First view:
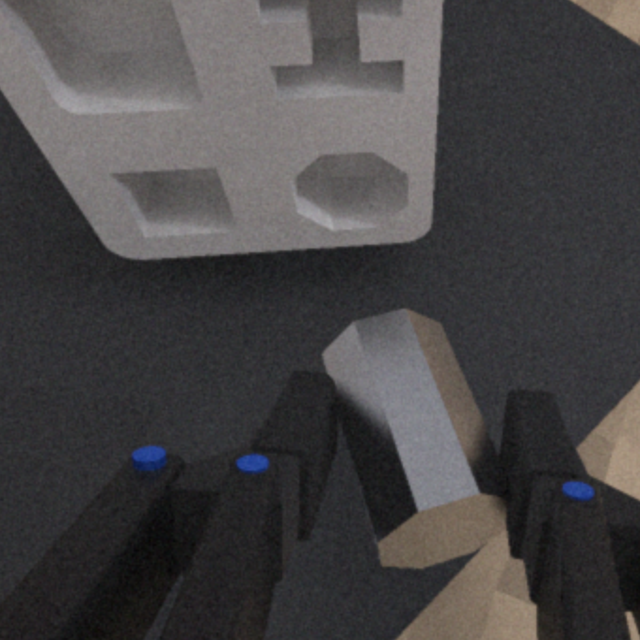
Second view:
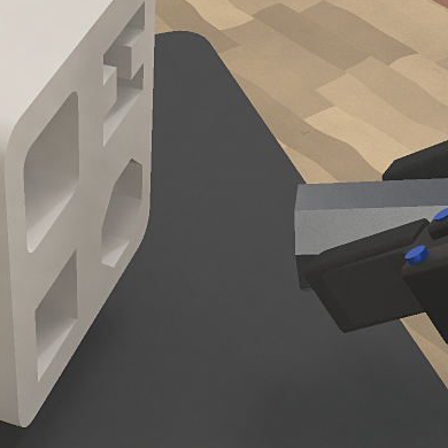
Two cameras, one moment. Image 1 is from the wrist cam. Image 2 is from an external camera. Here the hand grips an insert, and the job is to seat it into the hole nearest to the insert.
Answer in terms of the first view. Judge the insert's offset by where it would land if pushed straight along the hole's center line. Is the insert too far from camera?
No
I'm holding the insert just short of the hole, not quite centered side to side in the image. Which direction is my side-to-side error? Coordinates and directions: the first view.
Rightward.
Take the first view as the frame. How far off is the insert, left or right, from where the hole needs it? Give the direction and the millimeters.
5 mm right
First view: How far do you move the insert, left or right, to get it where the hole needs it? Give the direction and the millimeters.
5 mm left
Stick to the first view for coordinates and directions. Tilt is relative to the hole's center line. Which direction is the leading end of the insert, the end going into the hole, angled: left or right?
left
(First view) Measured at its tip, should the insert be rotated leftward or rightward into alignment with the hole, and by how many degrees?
Rightward, 12°
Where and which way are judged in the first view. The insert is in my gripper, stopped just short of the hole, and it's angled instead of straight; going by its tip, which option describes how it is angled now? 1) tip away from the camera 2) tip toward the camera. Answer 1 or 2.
1
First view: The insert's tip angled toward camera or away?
away
